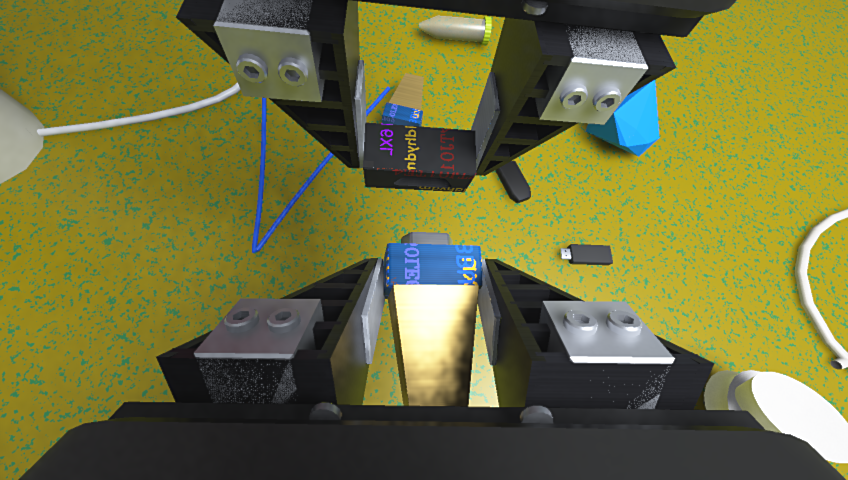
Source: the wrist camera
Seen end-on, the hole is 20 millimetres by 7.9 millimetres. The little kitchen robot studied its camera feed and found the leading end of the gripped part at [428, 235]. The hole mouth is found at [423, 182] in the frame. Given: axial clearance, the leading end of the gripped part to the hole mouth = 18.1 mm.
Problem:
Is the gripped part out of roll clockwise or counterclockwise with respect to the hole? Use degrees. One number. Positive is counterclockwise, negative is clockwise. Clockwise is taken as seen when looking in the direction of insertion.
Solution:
-4
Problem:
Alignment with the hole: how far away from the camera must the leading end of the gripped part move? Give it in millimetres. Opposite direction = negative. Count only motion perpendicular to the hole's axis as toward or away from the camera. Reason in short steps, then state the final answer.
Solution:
Leading end at [428, 235], hole at [423, 182]
Gap along the axis ≈ 18.1 mm
Pushed straight in, it lands at [428, 184]
Its miss has a component of 2.7 px farther from the camera
Scale that way ≈ 1.14 px/mm
Offset = 2.7 / 1.14 = 2.4 mm
So: -2.4
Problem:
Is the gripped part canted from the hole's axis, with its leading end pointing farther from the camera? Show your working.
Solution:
Leading end at [428, 235]
50 mm back along its center line: [434, 399]
If it were straight, that would be at [427, 396]
The difference has a component of 4.1 px closer to the camera
At about 0.69 px/mm, that's 4.1 / 0.69 = 5.9 mm
Its back end leans asin(5.9 / 50) = 7° that way, so its leading end points farther from the camera
So: Yes
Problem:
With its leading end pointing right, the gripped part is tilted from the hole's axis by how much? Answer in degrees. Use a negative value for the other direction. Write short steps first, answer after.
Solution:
Leading end at [428, 235]
50 mm back along its center line: [434, 399]
If it were straight, that would be at [427, 396]
The difference has a component of 6.8 px right
At about 3.42 px/mm, that's 6.8 / 3.42 = 2.0 mm
Its back end leans asin(2.0 / 50) = 2° that way, so its leading end points left
So: -2
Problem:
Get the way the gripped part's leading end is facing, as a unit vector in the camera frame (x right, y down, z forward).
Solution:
[-0.03, -0.94, 0.35]
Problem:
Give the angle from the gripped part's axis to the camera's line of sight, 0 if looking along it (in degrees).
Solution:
69
